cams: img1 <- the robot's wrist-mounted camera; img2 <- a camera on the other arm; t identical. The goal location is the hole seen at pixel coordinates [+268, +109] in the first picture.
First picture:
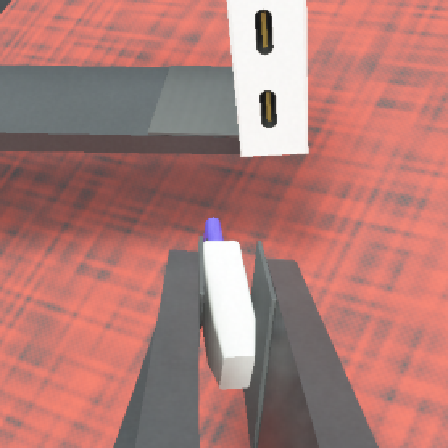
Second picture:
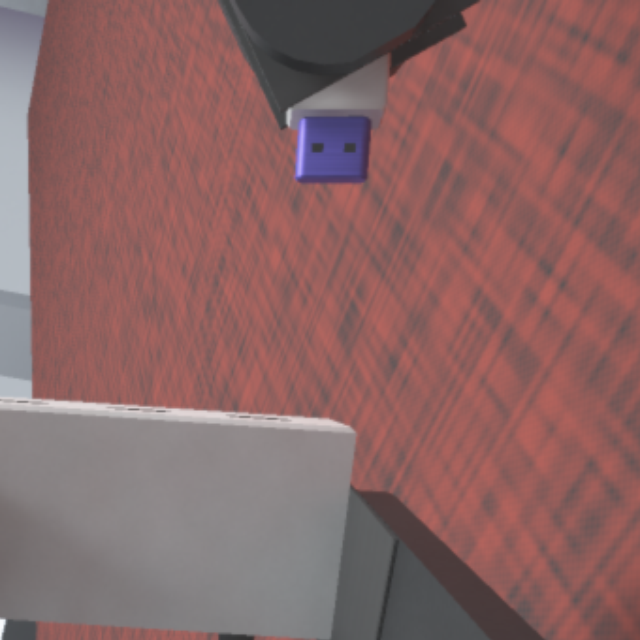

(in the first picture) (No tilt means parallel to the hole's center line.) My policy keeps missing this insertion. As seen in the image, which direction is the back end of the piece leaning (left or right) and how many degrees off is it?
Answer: Right, 10 degrees
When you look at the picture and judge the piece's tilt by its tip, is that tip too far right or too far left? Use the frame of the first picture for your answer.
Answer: The tip is too far left.
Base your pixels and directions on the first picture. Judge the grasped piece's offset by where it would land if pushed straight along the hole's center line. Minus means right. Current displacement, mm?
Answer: 9.6 mm
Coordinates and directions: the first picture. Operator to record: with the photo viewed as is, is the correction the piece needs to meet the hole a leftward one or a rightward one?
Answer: Rightward
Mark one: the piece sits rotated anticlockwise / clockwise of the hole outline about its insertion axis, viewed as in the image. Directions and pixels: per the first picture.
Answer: clockwise
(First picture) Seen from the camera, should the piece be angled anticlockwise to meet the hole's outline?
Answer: Yes
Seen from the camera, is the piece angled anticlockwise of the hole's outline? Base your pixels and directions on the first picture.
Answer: No
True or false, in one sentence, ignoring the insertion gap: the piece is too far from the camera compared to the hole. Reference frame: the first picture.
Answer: True, it is too far from the camera.
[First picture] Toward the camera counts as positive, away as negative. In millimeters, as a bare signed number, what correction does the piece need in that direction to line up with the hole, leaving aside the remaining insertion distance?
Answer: 4.7
